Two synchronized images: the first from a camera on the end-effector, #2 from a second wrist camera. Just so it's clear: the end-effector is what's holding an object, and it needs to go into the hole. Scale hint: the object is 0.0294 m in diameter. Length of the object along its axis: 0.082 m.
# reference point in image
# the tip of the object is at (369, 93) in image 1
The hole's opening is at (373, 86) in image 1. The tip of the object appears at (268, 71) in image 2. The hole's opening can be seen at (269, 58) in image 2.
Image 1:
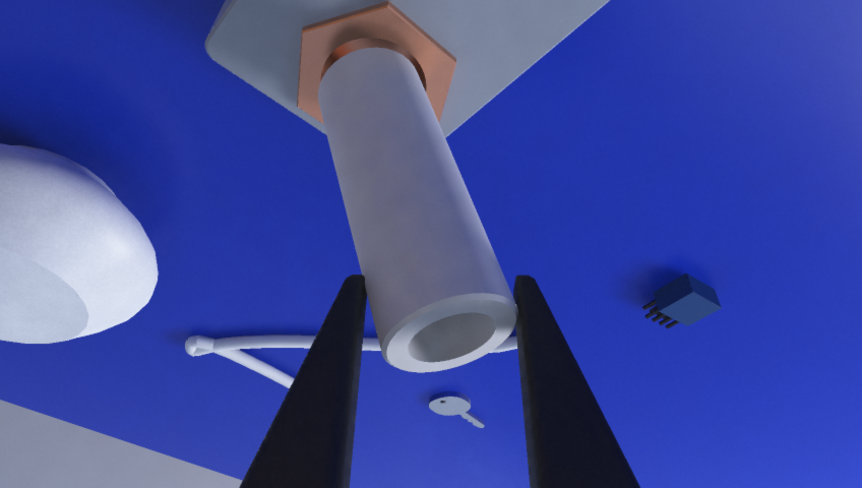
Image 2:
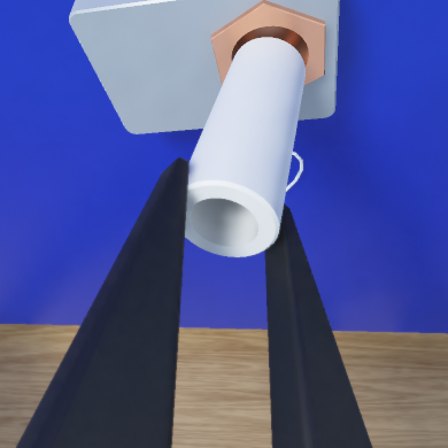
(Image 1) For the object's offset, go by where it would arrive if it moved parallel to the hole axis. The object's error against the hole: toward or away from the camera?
Toward
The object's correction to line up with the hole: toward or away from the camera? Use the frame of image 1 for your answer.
Away
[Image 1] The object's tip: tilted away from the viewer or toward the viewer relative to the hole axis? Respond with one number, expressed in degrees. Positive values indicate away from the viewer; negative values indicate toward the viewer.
0
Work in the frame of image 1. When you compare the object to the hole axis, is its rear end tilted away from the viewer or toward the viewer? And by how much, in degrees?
0°
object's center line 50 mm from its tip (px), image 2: (245, 149)
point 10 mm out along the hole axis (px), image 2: (270, 75)
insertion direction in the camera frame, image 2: [0.04, -0.81, 0.59]
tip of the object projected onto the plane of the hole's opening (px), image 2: (267, 61)
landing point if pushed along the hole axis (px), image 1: (371, 80)
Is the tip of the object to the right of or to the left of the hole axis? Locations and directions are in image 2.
left
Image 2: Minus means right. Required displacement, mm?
-0.9 mm
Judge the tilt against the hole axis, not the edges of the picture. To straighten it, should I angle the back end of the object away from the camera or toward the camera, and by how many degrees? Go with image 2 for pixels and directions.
Away from the camera, 14 degrees
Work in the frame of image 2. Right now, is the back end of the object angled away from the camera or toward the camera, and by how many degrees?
Toward the camera, 14 degrees
